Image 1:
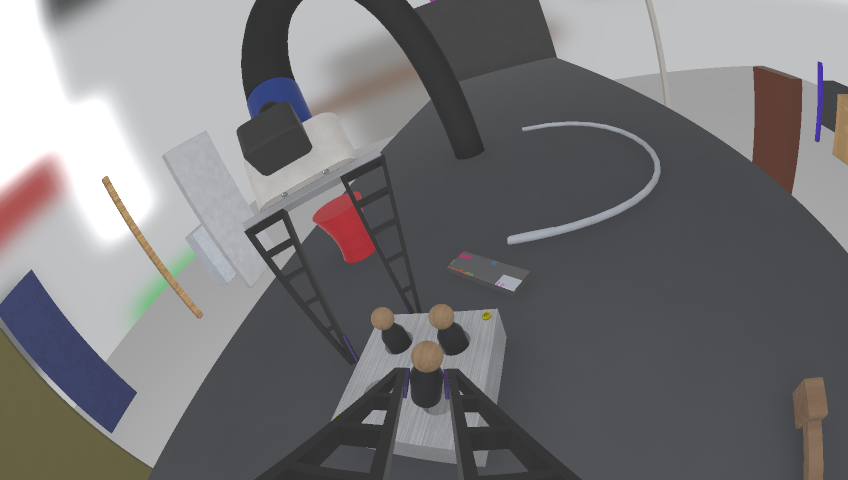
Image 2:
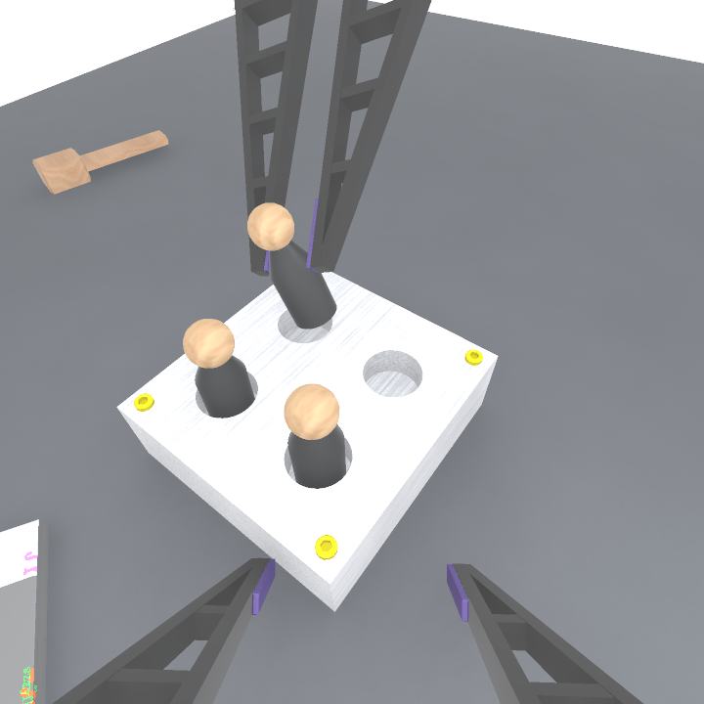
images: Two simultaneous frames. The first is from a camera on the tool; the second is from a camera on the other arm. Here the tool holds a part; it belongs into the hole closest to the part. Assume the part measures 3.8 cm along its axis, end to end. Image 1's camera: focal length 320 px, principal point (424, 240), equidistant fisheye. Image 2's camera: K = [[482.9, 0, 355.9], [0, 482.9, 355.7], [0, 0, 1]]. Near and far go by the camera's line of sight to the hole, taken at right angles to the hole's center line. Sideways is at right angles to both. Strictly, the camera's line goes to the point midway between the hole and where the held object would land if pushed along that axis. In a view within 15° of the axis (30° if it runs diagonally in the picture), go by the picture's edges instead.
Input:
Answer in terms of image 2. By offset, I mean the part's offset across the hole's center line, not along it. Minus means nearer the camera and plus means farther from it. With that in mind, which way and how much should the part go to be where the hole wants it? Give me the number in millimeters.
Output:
+2.3 mm
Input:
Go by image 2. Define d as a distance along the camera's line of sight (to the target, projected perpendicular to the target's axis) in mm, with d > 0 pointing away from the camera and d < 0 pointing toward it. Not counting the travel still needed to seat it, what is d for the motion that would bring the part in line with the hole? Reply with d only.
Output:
2.3
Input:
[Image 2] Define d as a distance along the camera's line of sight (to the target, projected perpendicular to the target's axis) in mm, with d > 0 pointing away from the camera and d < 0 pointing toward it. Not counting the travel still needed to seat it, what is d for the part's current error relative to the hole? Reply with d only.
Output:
-2.3
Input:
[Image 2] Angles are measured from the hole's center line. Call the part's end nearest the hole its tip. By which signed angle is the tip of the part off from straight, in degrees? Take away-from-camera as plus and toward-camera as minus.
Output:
-12°
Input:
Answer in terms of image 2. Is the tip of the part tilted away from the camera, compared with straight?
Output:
No
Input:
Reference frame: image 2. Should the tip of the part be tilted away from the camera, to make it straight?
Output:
Yes
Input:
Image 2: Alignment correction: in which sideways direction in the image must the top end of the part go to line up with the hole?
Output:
Right
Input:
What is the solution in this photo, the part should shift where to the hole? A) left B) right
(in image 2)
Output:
A
